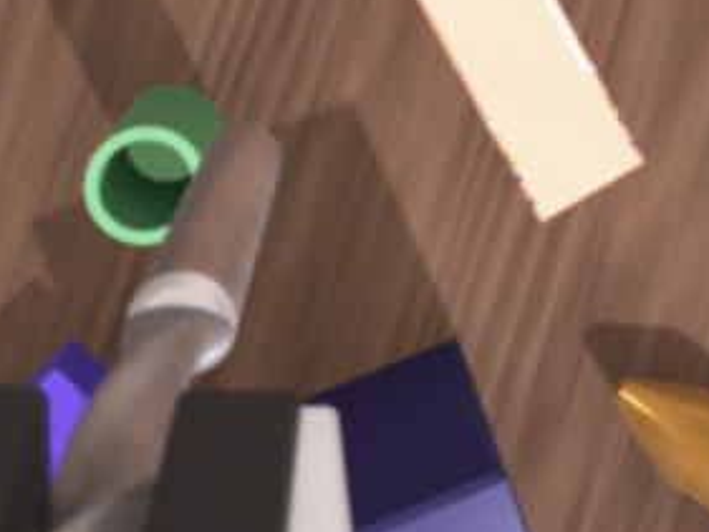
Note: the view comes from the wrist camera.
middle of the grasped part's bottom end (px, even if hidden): (244, 155)
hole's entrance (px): (145, 185)
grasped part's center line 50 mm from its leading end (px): (173, 347)
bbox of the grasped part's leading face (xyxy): [213, 126, 274, 185]
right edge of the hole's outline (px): (193, 184)
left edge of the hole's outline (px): (97, 187)
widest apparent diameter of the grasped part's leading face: 61 px
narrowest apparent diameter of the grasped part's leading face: 58 px
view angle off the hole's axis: 15 degrees
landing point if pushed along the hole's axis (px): (246, 142)
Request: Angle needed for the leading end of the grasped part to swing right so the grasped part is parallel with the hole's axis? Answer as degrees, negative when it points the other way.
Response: -4
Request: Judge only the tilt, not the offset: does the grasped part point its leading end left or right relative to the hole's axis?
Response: right
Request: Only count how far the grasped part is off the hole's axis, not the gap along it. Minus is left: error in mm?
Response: 12 mm
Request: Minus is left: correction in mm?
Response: -12 mm
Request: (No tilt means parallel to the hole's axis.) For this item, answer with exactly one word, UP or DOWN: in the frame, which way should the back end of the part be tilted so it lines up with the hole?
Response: UP
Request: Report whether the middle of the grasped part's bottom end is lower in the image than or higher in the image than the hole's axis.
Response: higher
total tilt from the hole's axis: 6 degrees
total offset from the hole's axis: 13 mm
